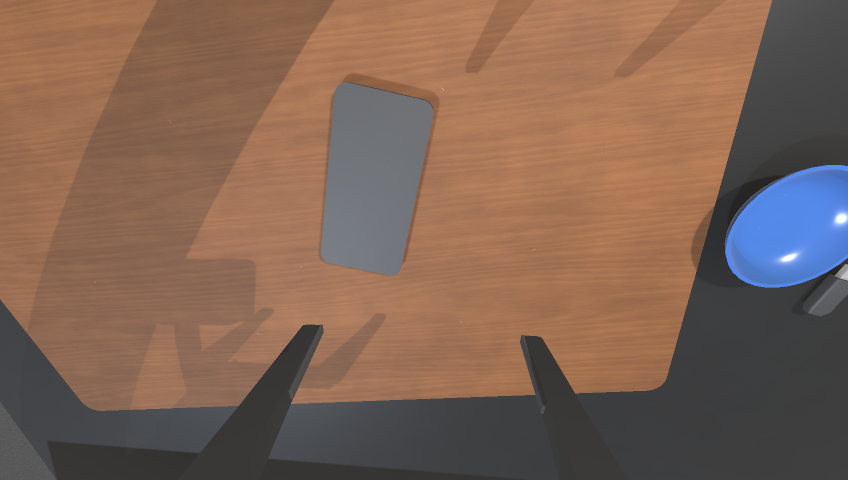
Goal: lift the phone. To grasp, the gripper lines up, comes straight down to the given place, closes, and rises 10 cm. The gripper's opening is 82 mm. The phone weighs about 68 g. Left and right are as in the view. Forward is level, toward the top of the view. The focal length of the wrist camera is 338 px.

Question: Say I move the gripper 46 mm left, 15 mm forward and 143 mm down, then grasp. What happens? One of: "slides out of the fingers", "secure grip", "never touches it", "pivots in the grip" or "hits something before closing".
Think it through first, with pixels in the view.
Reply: Open fingertips: [319, 188] and [423, 192]
Their height above the table: 5 mm
Way in: clear.
The fingers overlap it by 3 mm from their tips.
Width at the pads: 70 mm
Once gripped, the pads press on it about 10° from head-on.
Weight: about 68 g
Center of mass: [372, 189], 1 mm horizontally from the middle of where it's gripped
The pads can hold that.
Answer: secure grip

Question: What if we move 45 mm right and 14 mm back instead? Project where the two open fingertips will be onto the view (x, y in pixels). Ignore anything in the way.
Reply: [430, 357] and [622, 367]

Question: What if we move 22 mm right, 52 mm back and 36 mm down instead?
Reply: [392, 358] and [535, 365]

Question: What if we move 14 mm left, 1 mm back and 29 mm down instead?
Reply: [314, 290] and [480, 298]

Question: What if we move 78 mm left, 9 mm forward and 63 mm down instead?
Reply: [223, 239] and [362, 246]

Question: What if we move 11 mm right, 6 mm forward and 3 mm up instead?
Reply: [345, 321] and [551, 331]

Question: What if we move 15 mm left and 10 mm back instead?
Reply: [291, 345] and [481, 355]

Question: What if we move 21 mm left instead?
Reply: [274, 326] and [469, 336]
